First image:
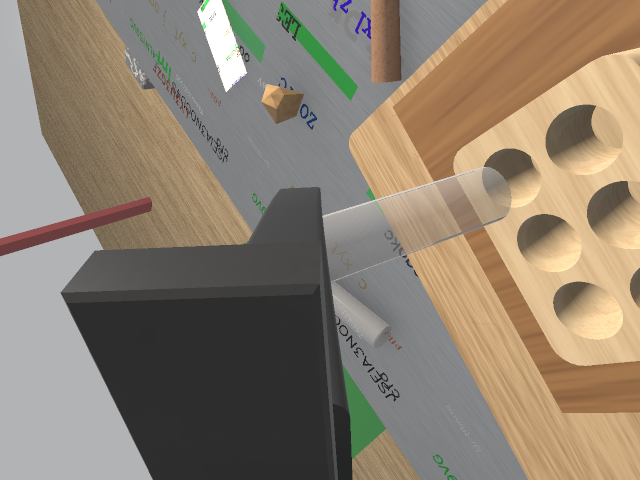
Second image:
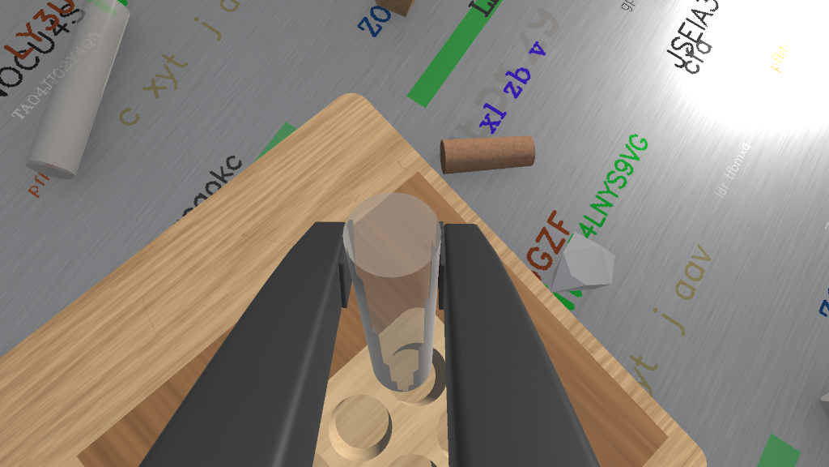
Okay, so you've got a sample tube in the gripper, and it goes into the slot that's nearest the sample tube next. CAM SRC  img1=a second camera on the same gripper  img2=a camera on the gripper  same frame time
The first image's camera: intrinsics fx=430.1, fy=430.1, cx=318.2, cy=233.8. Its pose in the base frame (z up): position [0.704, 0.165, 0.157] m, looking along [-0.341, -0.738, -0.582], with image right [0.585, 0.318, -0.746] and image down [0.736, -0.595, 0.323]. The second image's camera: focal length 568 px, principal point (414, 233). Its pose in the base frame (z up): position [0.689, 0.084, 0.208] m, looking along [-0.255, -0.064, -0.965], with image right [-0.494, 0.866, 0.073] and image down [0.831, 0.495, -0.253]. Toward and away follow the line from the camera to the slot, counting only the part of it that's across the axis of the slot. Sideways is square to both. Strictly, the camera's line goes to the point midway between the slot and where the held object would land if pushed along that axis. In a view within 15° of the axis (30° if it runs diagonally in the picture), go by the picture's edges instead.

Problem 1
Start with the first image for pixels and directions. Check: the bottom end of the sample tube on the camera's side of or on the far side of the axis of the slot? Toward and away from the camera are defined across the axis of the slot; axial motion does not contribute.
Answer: far side
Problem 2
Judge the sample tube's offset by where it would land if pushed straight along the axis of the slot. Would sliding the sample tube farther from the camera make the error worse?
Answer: Yes
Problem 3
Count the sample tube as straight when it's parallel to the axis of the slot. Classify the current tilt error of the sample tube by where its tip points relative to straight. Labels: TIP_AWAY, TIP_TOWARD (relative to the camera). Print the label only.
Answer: TIP_TOWARD
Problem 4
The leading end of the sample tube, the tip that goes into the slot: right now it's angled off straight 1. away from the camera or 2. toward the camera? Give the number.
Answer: 2
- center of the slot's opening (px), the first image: (510, 178)
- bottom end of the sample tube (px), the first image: (490, 193)
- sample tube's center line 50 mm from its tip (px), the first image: (357, 238)
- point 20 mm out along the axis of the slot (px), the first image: (476, 195)
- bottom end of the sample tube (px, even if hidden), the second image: (402, 362)
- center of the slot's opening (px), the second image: (417, 374)
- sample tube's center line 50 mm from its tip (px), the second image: (397, 296)
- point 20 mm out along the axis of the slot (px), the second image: (422, 373)
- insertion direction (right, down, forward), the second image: [-0.07, 0.25, 0.96]
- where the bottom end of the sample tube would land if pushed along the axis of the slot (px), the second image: (401, 363)
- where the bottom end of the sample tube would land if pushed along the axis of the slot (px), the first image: (497, 190)
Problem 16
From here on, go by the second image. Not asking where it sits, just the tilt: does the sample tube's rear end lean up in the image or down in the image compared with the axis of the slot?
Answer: up
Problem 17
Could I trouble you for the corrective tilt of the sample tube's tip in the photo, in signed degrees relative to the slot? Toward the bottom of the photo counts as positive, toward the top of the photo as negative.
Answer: -15°
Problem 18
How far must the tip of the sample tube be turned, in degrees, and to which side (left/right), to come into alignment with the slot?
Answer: 4 degrees, left
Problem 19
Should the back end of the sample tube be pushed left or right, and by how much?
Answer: Right, 4°
